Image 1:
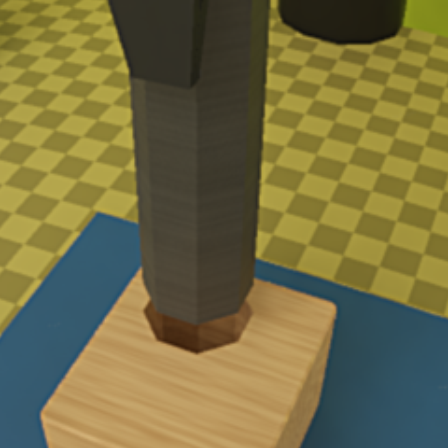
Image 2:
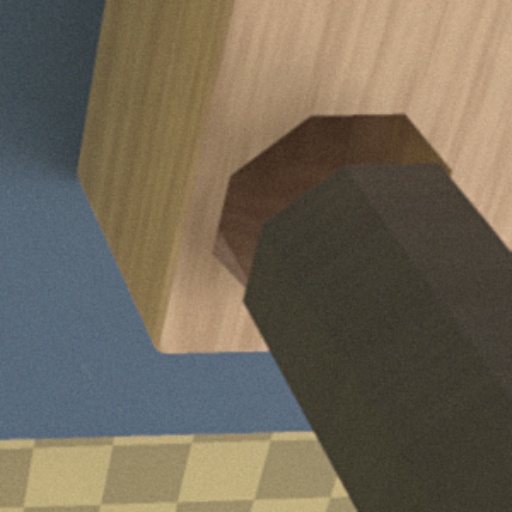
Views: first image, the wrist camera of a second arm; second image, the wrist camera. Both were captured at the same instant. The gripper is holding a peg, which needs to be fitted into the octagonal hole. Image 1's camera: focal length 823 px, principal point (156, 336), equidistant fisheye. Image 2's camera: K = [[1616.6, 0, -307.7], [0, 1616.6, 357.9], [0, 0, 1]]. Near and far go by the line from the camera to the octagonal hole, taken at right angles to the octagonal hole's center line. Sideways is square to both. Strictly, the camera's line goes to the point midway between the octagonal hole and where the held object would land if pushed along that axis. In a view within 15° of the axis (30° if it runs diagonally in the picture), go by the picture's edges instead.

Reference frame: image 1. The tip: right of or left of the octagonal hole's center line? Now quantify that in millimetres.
0.0 mm
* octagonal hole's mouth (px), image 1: (198, 311)
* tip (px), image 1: (198, 283)
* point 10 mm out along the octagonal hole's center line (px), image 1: (198, 286)
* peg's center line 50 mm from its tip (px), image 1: (198, 133)
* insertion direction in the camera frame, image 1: [0.03, 0.66, 0.75]
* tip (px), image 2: (362, 260)
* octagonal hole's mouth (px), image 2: (330, 213)
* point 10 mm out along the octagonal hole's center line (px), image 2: (358, 254)
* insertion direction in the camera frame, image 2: [-0.04, -0.61, 0.79]
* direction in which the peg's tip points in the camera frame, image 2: [-0.04, -0.61, 0.79]
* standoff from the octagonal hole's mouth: 11.3 mm
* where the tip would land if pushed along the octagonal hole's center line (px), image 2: (330, 213)
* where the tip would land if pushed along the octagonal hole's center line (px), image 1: (198, 311)
